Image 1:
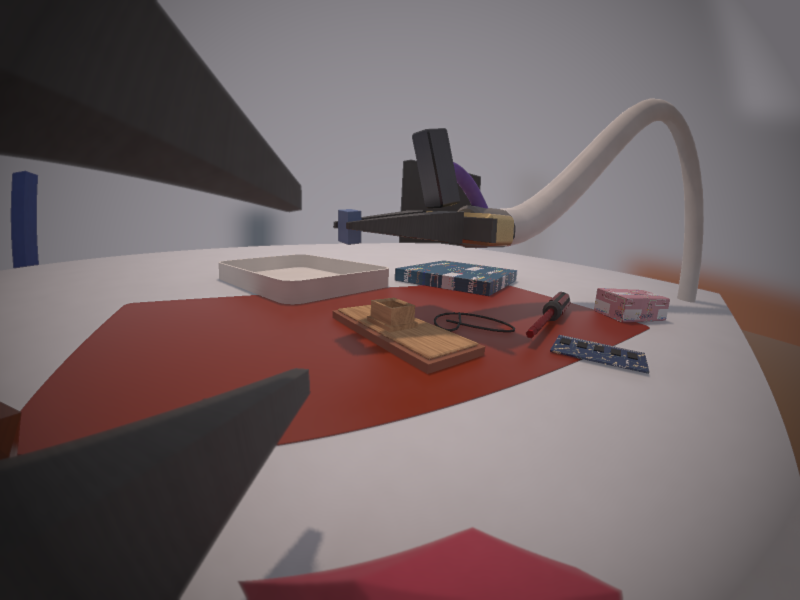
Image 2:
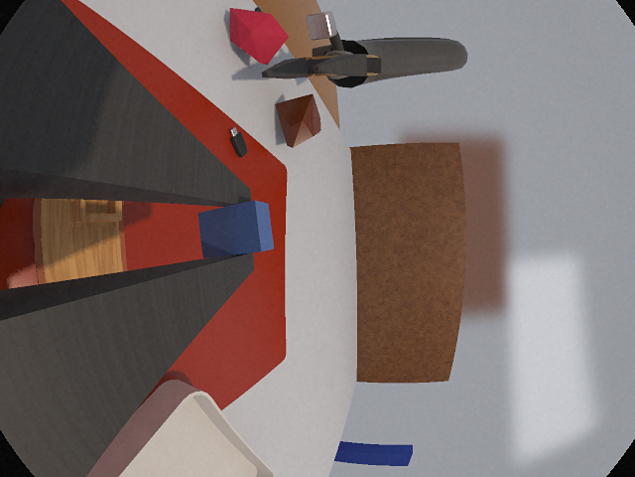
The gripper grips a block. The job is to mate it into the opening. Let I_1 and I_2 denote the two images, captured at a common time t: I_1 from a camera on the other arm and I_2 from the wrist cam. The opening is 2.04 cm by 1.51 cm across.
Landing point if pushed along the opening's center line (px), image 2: (148, 237)
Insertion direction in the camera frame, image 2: [-0.96, 0.03, 0.27]
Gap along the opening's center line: 42.4 mm
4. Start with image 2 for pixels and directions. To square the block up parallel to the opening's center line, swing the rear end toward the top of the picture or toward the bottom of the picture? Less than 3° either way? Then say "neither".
Down
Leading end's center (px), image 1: (349, 242)
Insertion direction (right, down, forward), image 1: [-0.05, 0.98, 0.22]
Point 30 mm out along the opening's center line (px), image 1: (394, 261)
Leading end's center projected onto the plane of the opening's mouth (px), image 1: (348, 299)
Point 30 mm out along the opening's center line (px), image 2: (133, 173)
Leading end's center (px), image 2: (208, 235)
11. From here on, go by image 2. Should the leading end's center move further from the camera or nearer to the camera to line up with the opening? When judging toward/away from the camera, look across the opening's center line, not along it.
Nearer
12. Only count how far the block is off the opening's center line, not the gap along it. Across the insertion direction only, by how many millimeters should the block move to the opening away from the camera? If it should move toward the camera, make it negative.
-21.2 mm
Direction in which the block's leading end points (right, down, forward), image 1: [-0.03, 0.94, 0.35]
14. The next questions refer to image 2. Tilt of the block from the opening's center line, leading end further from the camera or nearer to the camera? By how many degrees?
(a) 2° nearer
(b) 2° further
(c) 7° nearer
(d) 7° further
c
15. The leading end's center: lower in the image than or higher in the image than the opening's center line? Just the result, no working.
Lower
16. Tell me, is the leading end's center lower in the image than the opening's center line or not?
Yes
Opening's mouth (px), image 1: (392, 302)
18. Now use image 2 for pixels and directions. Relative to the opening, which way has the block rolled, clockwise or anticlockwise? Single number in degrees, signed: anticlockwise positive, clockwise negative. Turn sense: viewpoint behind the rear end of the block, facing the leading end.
0
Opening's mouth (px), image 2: (102, 188)
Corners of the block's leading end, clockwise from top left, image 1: (338, 241), (350, 239), (361, 243), (348, 245)
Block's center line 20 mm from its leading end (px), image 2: (256, 227)
